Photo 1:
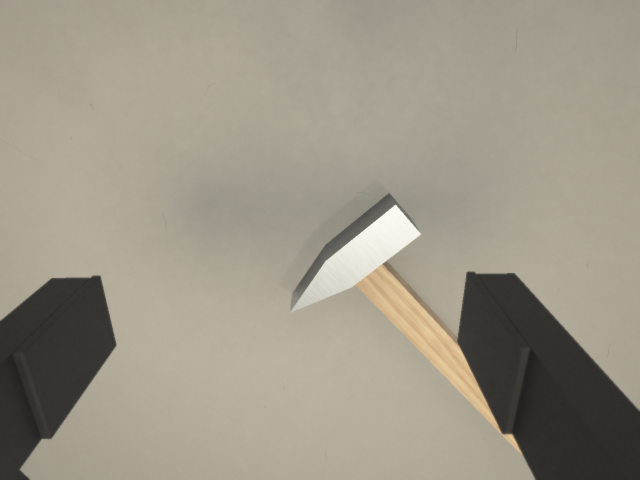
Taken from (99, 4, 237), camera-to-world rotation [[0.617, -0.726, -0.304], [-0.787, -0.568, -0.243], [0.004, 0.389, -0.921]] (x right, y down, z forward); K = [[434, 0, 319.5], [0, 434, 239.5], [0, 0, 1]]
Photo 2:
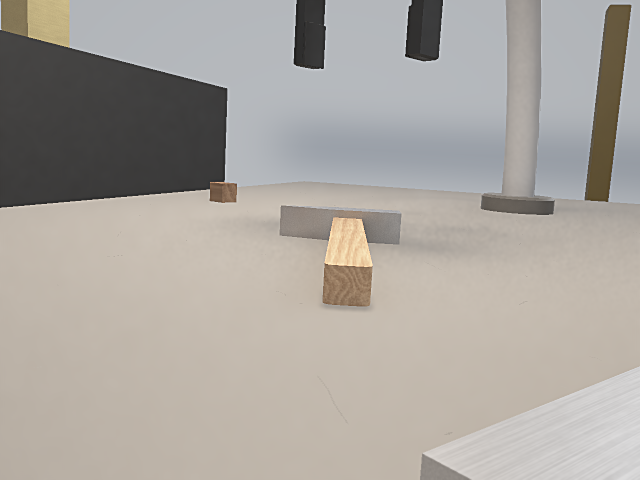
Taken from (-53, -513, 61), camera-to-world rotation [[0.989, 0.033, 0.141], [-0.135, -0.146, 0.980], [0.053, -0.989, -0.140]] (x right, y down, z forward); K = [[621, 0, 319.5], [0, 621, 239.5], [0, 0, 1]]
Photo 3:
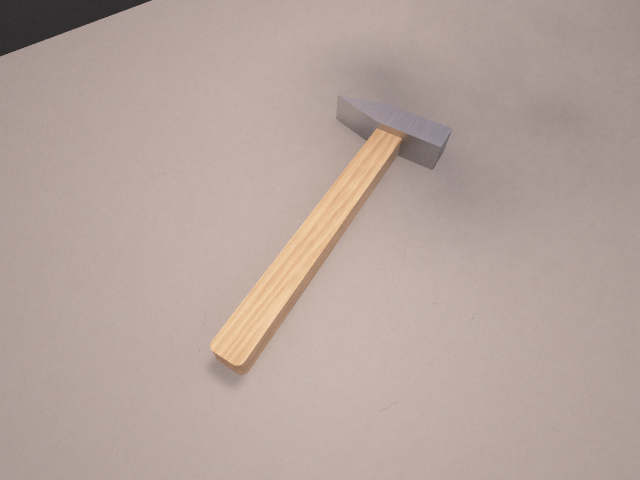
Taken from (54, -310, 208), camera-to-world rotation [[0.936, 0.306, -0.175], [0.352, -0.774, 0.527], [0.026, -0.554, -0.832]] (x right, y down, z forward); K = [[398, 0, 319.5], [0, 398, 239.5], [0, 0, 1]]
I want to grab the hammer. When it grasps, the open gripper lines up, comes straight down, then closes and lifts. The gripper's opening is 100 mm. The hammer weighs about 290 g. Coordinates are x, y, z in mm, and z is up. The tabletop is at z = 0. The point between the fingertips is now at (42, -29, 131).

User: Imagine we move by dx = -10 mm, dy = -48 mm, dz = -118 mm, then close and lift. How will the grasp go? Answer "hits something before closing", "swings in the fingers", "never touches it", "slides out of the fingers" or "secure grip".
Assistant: secure grip

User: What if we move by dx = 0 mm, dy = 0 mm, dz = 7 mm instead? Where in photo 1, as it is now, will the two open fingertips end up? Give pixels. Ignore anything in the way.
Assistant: (97, 325) and (469, 322)

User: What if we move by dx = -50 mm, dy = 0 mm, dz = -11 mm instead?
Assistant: (54, 393) and (346, 390)

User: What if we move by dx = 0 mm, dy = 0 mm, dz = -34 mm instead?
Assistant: (151, 259) and (432, 256)

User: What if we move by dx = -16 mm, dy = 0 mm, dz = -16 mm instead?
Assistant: (108, 317) and (410, 314)

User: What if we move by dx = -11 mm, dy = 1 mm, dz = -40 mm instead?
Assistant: (141, 271) and (406, 268)

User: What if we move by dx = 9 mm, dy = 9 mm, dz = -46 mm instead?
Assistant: (154, 215) and (424, 213)

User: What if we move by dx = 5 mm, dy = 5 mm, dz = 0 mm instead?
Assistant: (102, 291) and (461, 287)
